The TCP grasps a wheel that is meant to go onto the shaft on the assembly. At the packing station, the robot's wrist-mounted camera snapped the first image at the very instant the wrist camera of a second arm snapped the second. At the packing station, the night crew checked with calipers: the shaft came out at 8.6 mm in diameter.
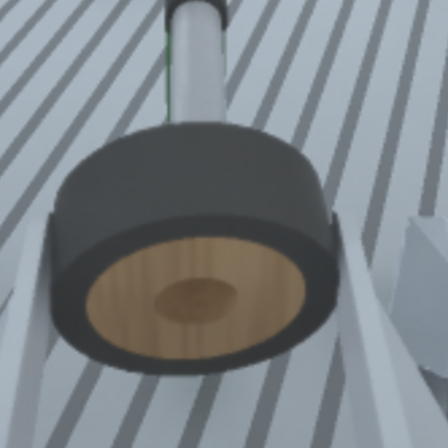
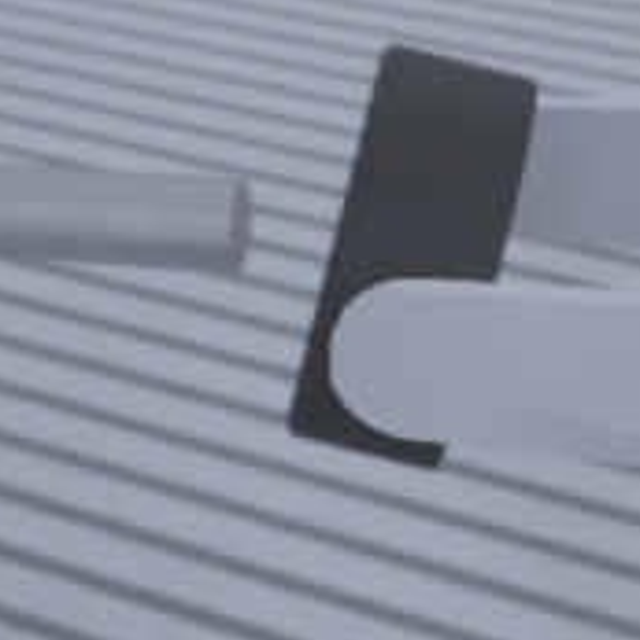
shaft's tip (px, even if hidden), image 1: (199, 162)
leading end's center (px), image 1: (188, 204)
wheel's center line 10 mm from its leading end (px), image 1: (194, 275)
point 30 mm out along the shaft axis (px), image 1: (202, 342)
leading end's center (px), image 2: (333, 237)
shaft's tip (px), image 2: (241, 226)
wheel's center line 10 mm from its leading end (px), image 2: (445, 266)
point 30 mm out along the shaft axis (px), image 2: (582, 250)
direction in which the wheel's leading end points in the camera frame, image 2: [-0.97, -0.25, 0.01]
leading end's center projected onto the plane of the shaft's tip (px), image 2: (237, 230)
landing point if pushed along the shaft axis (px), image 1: (188, 160)
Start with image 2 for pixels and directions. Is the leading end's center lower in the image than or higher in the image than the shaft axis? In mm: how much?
0 mm
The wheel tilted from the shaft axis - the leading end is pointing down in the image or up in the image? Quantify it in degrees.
up, 10°
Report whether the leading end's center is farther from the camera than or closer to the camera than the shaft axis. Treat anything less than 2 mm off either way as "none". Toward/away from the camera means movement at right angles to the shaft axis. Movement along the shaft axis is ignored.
none
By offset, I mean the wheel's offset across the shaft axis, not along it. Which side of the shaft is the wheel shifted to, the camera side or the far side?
The camera side, 2 mm.
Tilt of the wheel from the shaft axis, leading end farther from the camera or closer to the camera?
closer
